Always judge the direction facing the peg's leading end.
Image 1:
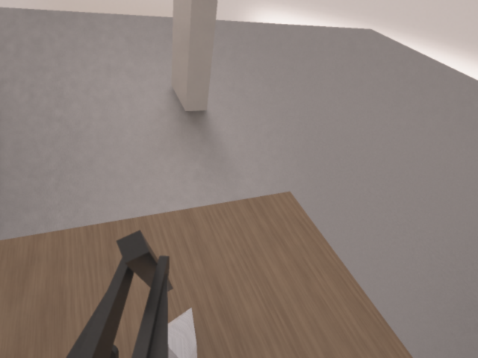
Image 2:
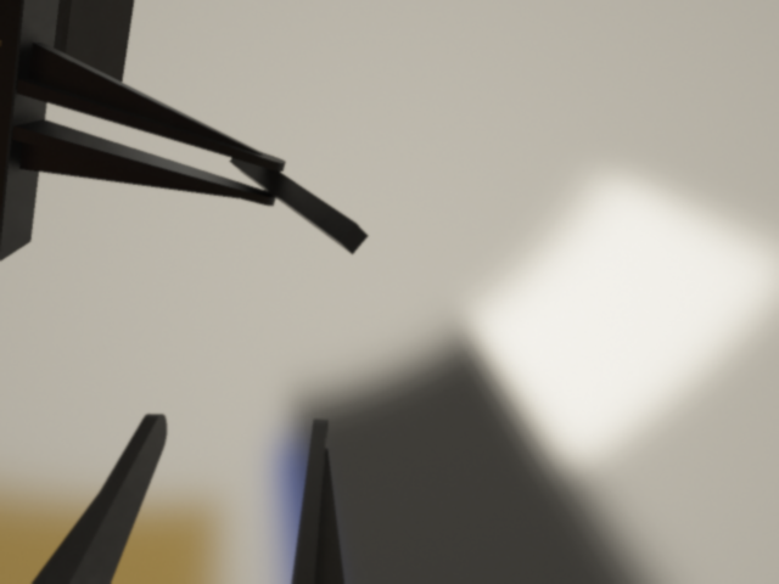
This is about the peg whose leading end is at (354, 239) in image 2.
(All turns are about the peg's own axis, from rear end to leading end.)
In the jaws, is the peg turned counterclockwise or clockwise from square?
clockwise
